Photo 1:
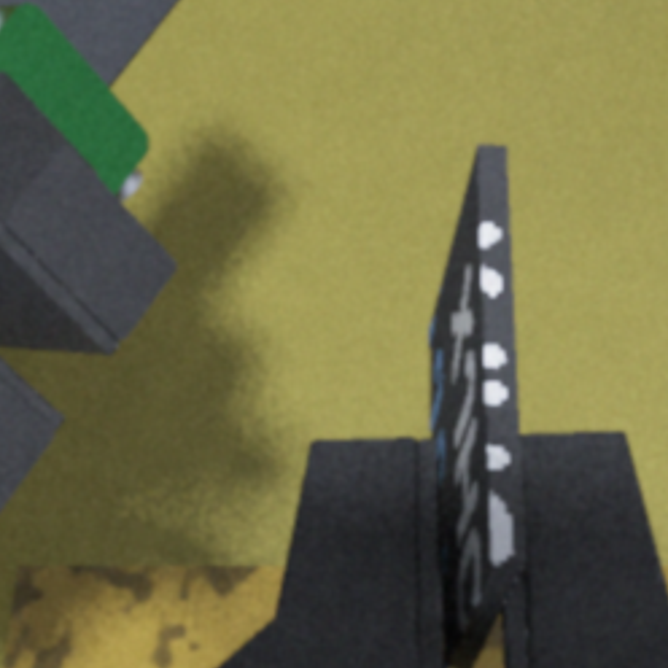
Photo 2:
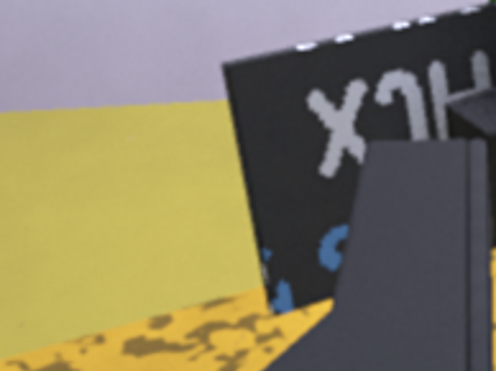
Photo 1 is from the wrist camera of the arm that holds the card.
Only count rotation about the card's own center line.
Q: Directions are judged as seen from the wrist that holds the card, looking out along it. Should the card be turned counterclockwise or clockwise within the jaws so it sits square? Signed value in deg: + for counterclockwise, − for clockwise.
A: 10
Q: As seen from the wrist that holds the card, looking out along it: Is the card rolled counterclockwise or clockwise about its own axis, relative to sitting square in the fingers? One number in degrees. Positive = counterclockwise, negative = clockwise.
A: -10
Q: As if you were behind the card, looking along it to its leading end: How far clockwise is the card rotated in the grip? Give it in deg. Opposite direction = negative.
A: 10
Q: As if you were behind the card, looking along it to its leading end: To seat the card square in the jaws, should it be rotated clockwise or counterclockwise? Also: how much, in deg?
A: Counterclockwise, 10 degrees
